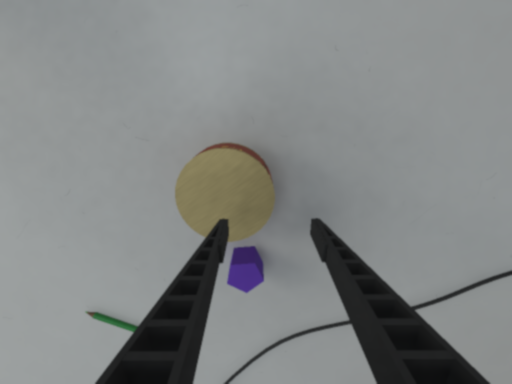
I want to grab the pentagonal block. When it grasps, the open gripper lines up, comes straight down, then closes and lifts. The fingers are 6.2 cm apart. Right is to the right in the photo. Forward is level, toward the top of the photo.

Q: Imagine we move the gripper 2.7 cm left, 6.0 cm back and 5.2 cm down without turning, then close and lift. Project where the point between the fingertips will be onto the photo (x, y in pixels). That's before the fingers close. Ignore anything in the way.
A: (239, 253)

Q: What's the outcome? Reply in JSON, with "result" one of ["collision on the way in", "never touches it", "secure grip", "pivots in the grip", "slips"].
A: {"result": "secure grip"}

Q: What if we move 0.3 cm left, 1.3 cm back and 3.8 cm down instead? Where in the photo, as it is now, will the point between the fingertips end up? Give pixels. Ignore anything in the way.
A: (263, 219)

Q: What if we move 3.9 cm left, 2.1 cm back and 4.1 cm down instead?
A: (225, 225)
